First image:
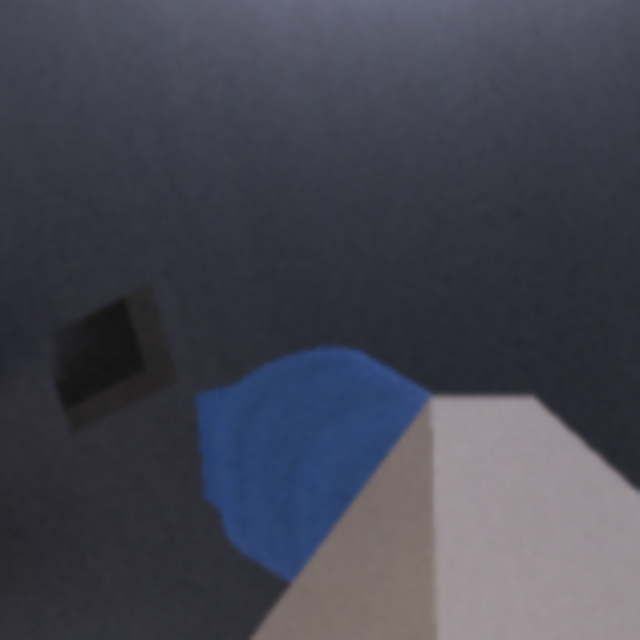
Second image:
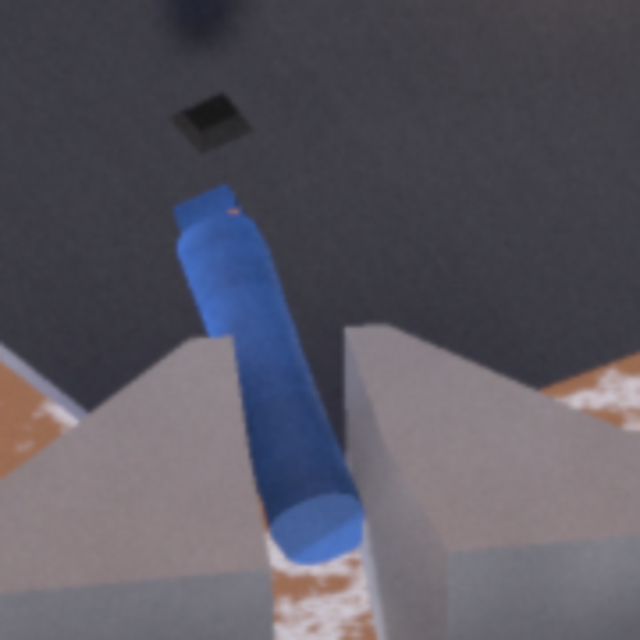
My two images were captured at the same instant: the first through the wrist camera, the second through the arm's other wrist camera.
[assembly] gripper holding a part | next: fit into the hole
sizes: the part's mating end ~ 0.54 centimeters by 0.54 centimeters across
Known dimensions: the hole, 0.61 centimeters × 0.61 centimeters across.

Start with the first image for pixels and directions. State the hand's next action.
Tilt the part's tail end 4.5° toward the top of the picture and 9.8° to the far side, pivoting on its tip. Roll it 10.6° counterclockwise, as seen from its tail end. Move the part 0.7 mm toward the top of the picture and 1.2 mm to the near side. Then push it straight in.

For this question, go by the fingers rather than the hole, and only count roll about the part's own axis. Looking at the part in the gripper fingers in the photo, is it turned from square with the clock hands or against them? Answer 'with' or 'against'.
against
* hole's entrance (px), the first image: [110, 360]
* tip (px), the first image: [259, 431]
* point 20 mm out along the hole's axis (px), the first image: [352, 449]
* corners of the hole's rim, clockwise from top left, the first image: [40, 338], [150, 282], [179, 381], [71, 434]
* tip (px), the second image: [210, 212]
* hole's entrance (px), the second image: [212, 124]
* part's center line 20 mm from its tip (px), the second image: [269, 381]
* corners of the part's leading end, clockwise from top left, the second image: [172, 207], [227, 182], [246, 217], [193, 241]
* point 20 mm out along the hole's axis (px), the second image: [226, 283]
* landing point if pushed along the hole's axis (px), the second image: [202, 117]
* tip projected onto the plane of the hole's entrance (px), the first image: [121, 378]

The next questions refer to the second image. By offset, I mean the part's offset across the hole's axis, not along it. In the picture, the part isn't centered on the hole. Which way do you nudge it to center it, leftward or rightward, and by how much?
Rightward, 0.9 mm

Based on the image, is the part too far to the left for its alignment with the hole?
Yes
